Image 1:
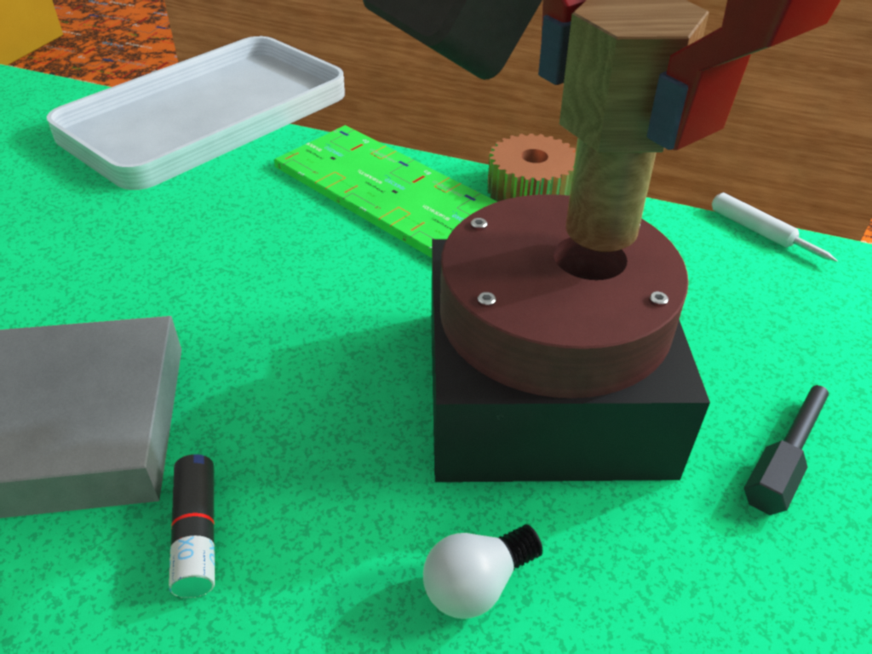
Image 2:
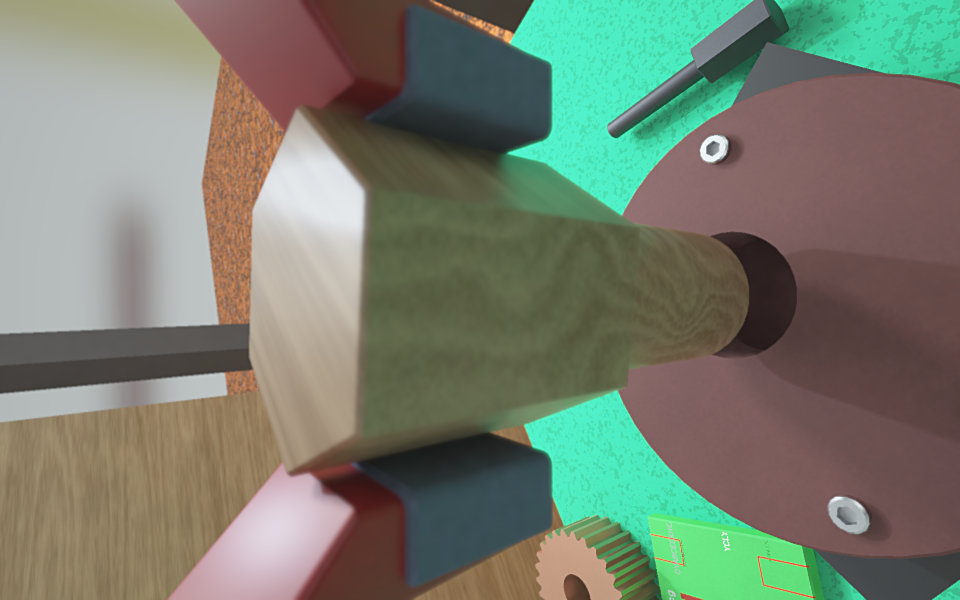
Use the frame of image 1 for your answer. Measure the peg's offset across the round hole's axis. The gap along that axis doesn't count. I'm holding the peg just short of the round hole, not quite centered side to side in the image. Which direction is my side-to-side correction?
Leftward.
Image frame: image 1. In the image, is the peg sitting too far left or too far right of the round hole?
Right
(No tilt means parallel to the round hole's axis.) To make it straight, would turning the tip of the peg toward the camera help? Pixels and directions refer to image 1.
Yes
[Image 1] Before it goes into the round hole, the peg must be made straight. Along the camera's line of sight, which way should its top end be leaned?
Away from the camera
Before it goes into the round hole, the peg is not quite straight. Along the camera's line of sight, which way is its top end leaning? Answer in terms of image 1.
Toward the camera
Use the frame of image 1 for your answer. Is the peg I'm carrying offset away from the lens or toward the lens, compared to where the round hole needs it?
It's offset away from the lens.
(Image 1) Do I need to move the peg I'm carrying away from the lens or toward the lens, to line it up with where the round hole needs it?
I need to move it toward the lens.
